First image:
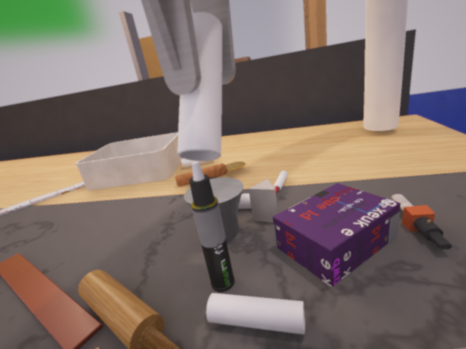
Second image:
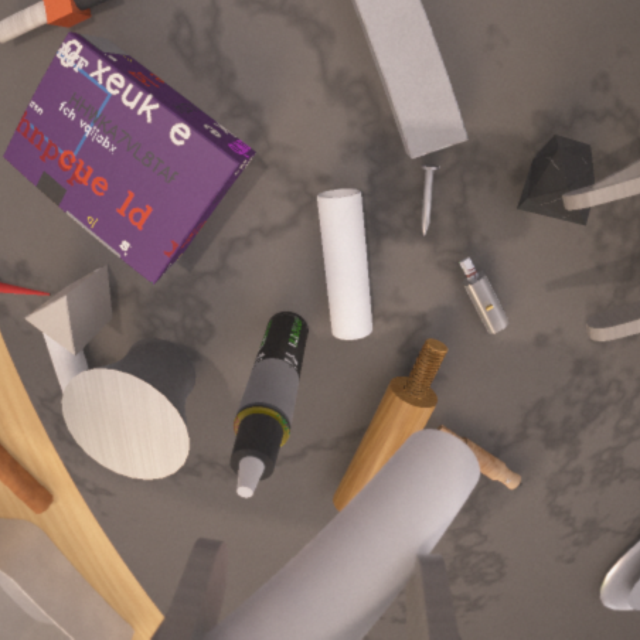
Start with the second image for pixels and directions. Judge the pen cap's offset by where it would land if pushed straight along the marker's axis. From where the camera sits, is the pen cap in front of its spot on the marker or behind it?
in front
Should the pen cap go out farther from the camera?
Yes
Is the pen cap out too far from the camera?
No
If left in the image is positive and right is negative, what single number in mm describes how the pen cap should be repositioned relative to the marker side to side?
+41.2 mm
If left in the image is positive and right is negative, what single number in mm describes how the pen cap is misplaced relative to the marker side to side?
-41.2 mm
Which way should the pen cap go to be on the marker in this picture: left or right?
left
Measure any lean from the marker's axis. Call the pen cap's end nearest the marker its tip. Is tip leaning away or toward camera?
toward
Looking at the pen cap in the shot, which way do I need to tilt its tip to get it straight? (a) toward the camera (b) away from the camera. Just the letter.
b
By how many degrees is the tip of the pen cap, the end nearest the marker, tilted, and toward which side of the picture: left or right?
34° to the right
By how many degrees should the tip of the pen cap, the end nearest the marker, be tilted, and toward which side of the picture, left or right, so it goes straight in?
34° to the left
